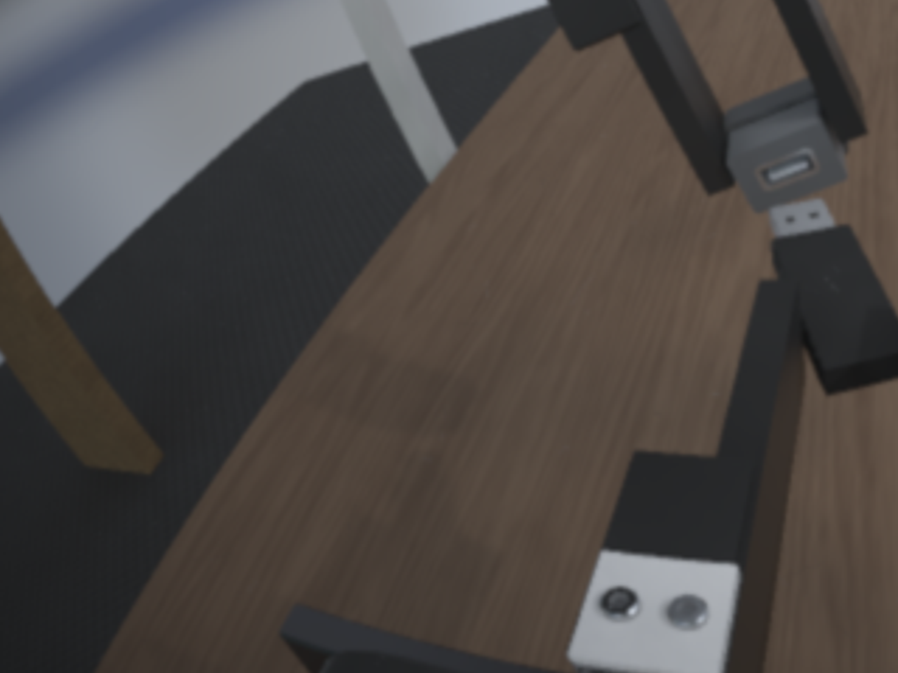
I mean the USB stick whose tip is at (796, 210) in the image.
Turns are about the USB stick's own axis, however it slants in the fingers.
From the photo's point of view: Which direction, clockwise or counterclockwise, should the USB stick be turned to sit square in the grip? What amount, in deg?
Counterclockwise, 1 degree

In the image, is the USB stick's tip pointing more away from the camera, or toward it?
Away
